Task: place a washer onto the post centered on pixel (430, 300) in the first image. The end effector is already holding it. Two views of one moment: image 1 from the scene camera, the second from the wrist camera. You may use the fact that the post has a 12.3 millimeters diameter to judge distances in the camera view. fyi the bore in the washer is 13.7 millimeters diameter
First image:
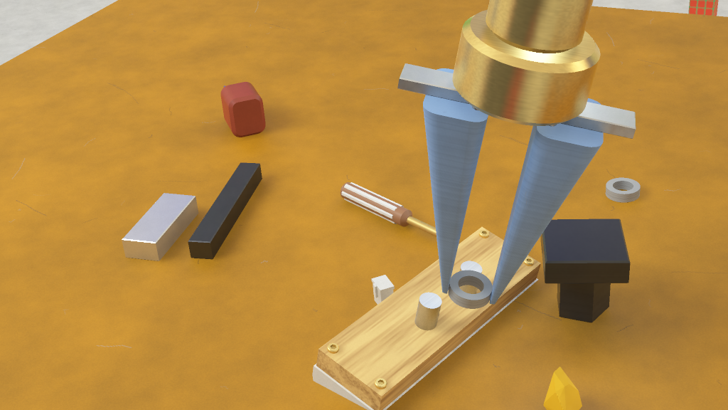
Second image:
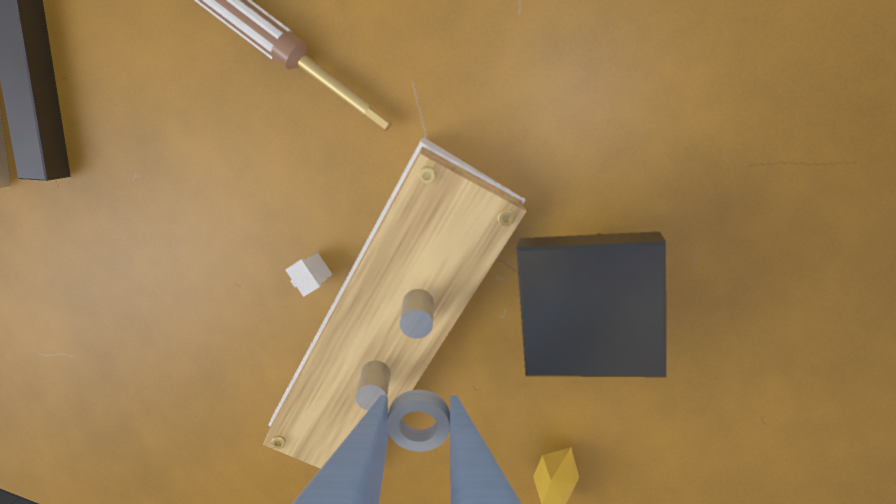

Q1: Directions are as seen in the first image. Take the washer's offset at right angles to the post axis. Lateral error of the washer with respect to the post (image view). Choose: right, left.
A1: Right
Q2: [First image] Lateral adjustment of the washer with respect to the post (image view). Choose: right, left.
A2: Left
